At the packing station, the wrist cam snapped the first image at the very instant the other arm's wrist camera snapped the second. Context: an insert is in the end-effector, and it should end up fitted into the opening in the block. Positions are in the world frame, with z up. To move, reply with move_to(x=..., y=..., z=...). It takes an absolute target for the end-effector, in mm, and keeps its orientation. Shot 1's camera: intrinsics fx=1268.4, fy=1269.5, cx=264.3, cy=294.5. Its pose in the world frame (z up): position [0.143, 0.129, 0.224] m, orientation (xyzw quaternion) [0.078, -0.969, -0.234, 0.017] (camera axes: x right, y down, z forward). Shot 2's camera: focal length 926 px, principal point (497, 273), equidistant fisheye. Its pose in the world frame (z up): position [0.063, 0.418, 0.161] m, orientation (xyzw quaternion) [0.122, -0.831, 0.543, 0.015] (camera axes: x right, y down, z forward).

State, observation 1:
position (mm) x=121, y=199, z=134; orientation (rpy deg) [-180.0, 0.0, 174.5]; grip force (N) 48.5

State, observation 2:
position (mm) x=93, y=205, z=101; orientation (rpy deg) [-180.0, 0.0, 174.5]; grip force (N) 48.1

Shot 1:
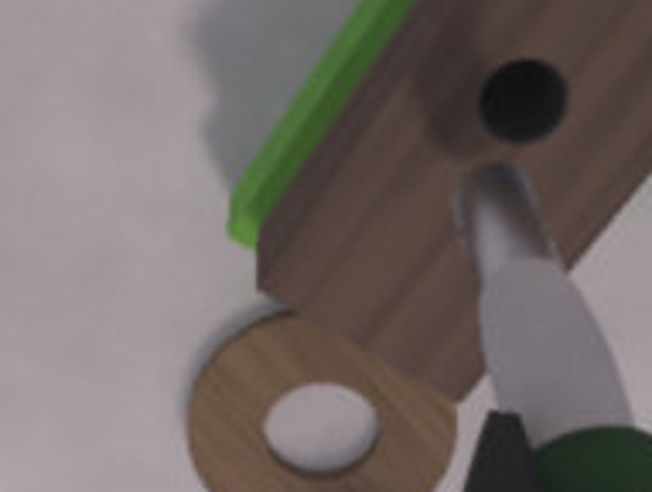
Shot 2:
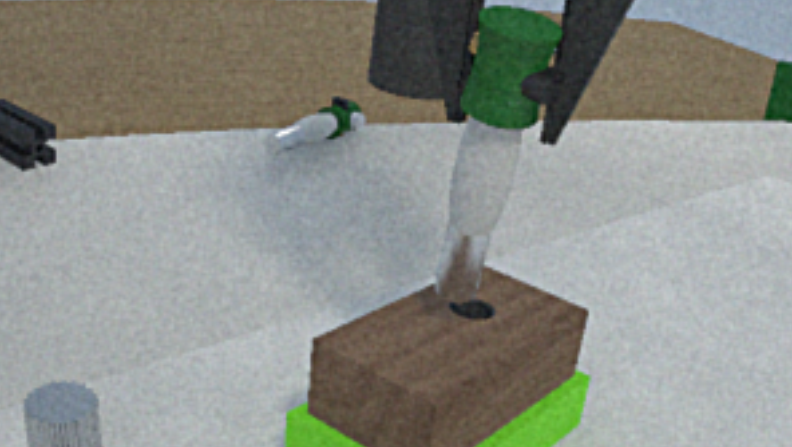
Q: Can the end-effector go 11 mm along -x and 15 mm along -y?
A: move_to(x=82, y=190, z=101)
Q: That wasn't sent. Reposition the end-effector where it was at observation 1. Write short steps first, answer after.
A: Now at x=93, y=205, z=101
Move by x=28, y=-6, z=33
x: 93 + 28 = 121
y: 205 - 6 = 199
z: 101 + 33 = 134
Answer: move_to(x=121, y=199, z=134)
